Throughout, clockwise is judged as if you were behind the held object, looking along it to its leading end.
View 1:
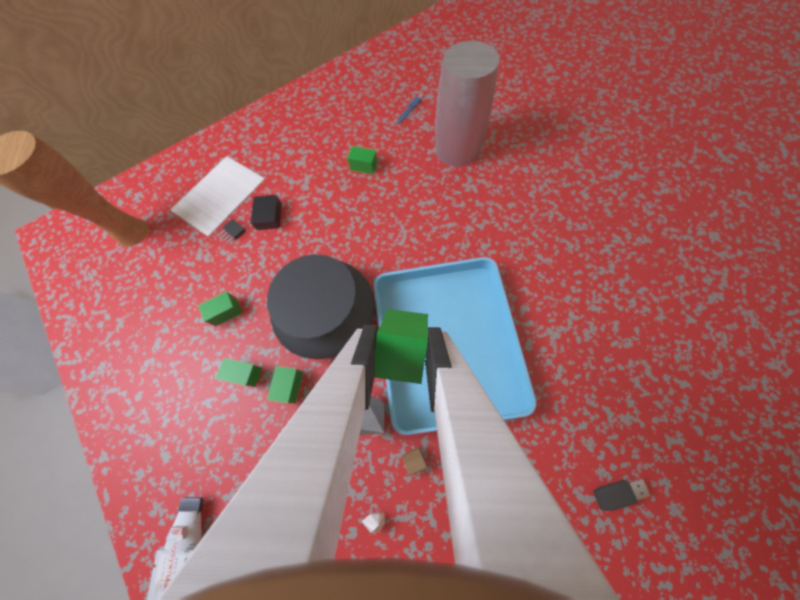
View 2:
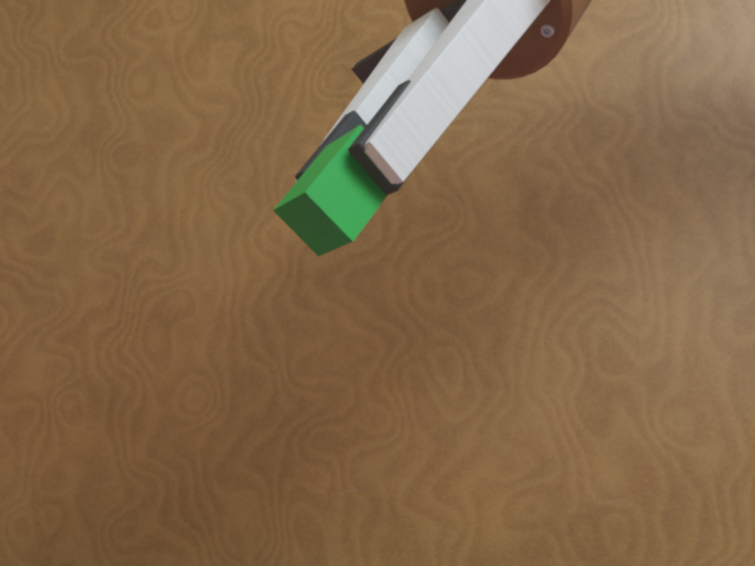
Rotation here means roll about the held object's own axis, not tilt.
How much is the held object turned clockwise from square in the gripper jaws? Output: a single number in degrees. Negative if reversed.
3.9
